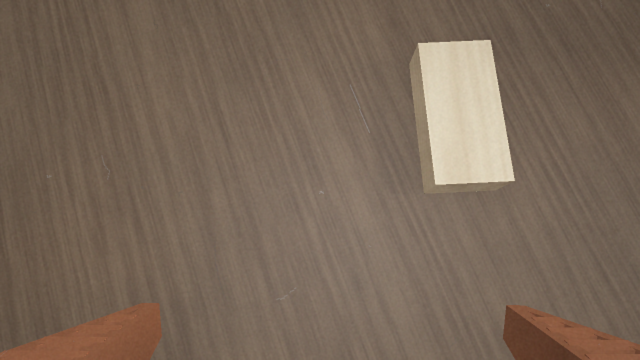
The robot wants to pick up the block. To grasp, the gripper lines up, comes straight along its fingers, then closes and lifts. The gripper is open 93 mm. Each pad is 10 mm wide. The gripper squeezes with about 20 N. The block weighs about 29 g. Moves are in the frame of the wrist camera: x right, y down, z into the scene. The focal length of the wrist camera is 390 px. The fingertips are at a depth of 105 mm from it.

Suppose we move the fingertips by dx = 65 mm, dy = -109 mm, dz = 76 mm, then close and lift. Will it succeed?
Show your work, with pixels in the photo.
Open fingertips: (366, 26) and (566, 27)
Their height above the table: 27 mm
Way in: clear.
Between the pads: nothing. They close 12 mm to the side of it.
Answer: No

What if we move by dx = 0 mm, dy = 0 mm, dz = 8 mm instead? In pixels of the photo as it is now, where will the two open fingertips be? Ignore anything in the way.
(171, 310) and (491, 312)

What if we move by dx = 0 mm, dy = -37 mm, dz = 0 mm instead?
(160, 184) and (504, 186)

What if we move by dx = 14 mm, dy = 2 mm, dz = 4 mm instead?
(217, 323) and (549, 325)

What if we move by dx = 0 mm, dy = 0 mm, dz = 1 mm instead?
(162, 318) and (502, 320)

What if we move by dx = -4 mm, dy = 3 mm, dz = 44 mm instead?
(197, 286) and (439, 288)

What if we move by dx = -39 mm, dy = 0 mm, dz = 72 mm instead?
(140, 263) and (344, 264)

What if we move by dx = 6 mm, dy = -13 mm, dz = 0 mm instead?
(183, 271) and (527, 273)

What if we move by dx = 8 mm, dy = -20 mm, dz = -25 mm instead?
(152, 265) and (602, 268)
